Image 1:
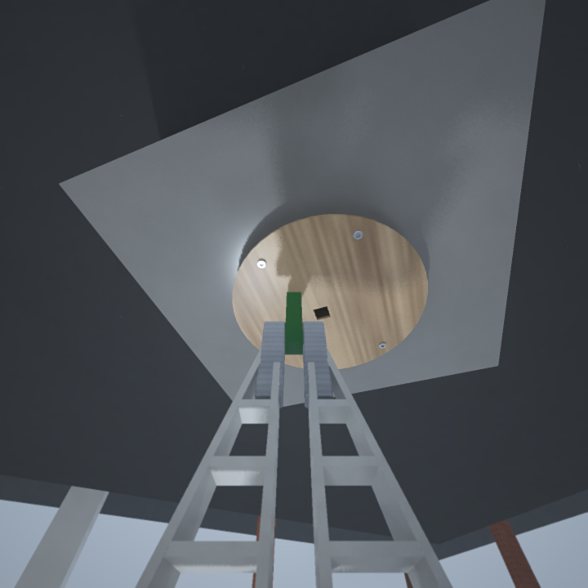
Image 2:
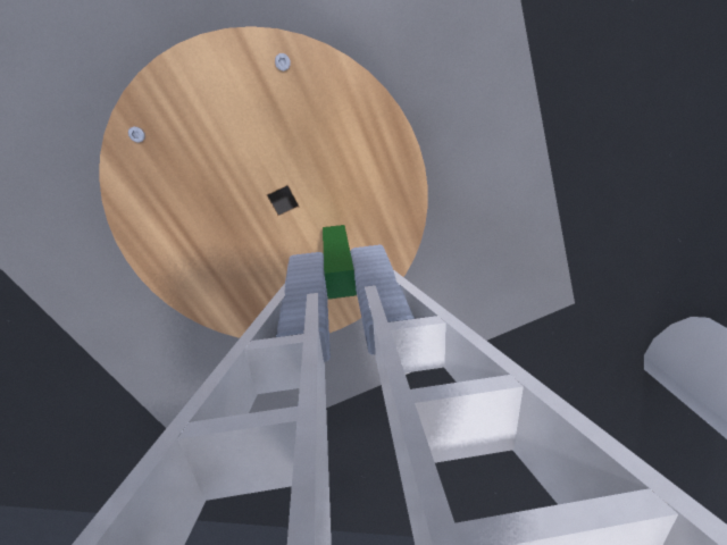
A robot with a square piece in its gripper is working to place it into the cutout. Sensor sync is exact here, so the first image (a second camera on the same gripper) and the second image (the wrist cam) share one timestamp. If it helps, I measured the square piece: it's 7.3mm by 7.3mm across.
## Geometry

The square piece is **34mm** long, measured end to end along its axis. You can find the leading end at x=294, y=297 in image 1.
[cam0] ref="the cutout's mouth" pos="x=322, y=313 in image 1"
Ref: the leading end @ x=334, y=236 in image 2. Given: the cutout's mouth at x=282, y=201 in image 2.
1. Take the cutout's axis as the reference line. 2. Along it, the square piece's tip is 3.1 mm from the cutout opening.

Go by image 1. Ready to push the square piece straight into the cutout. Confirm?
Not yet. Roll the square piece 18.8 degrees counterclockwise, as seen from its back end. Move the square piece 14.1 mm right and 13.8 mm away from the camera. Then guide it straight in.
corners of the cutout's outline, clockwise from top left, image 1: x=313, y=310, x=327, y=306, x=330, y=316, x=317, y=320
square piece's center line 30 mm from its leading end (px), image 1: x=294, y=341
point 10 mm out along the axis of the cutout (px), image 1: x=323, y=326
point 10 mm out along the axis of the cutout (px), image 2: x=280, y=210
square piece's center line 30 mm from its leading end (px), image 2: x=339, y=277
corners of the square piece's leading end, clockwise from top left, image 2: x=322, y=227, x=344, y=224, x=347, y=245, x=325, y=247
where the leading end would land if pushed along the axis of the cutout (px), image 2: x=334, y=233
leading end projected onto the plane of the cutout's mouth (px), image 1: x=294, y=294
